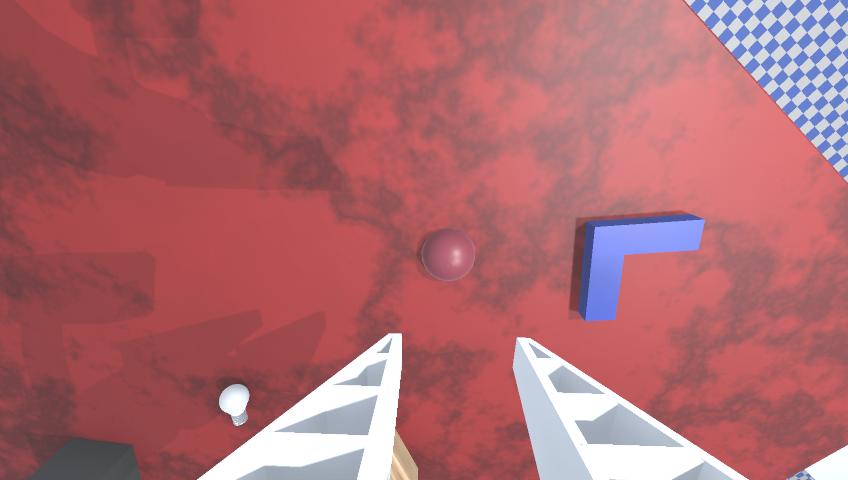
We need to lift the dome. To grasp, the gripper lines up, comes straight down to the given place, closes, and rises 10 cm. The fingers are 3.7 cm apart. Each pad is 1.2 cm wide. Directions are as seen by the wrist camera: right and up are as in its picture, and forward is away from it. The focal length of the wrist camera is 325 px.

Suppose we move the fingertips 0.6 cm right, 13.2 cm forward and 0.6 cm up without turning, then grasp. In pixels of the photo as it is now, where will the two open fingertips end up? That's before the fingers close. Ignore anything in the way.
[421, 280] and [471, 281]

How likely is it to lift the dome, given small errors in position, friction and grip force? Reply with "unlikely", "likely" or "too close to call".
unlikely
